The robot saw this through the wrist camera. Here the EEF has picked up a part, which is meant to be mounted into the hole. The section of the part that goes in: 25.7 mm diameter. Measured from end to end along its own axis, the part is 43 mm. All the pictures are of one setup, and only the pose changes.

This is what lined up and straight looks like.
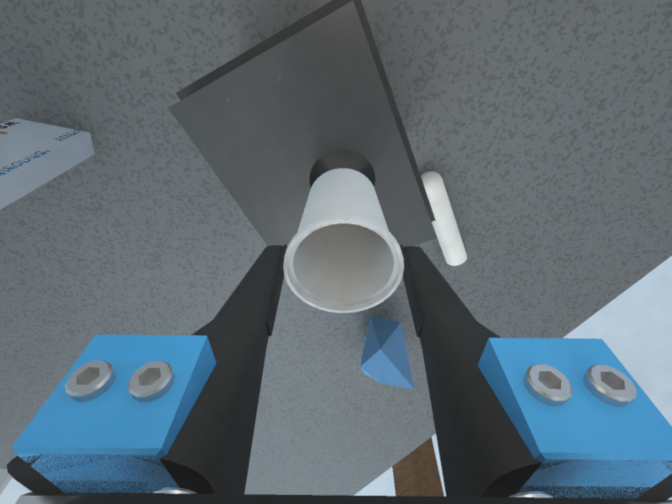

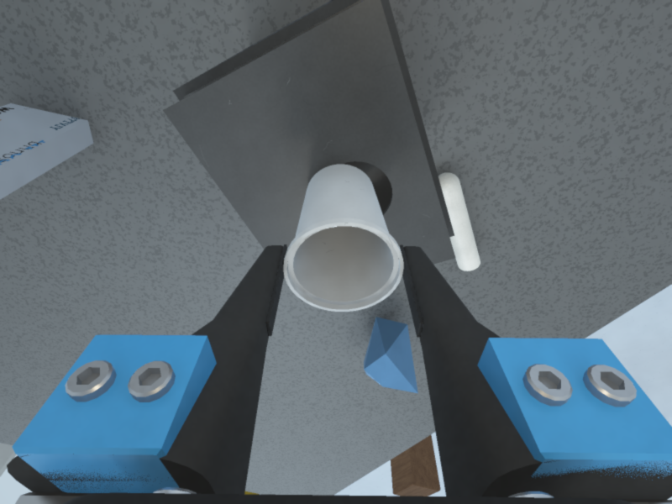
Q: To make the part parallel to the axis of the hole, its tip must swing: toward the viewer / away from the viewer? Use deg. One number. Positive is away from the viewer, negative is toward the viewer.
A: 0
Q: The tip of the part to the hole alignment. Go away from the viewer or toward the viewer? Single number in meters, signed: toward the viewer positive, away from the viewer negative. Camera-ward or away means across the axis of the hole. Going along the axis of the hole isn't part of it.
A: -0.0004
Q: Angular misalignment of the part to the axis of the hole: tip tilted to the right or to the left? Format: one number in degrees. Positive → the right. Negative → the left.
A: -3
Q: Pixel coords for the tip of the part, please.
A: (340, 196)
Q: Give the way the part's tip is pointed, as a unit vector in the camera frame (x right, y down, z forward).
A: [-0.01, -0.63, 0.78]

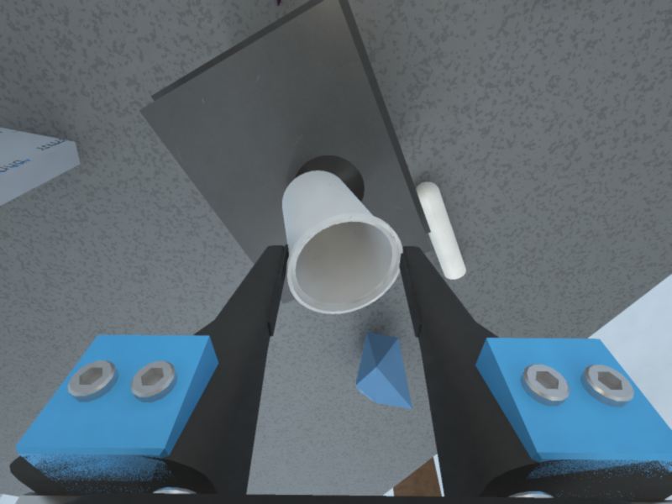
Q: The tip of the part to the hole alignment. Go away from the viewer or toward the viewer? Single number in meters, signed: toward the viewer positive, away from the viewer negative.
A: 0.0029
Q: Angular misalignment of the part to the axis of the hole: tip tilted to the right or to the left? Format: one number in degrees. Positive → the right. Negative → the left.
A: -15
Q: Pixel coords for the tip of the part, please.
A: (316, 203)
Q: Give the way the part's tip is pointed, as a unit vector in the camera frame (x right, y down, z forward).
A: [-0.25, -0.55, 0.79]
